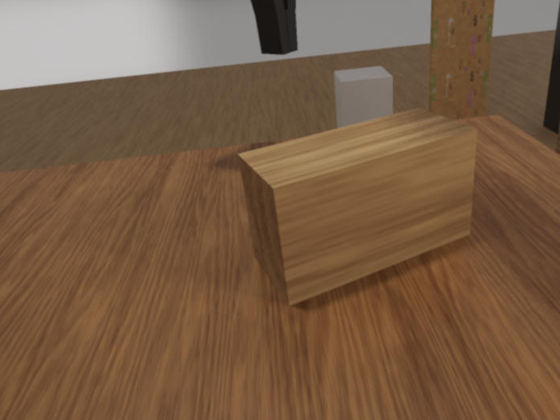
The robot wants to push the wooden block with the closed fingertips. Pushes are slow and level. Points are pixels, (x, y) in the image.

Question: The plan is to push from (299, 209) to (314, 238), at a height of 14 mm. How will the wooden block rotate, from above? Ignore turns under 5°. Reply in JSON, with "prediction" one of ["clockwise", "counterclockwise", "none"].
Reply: {"prediction": "counterclockwise"}
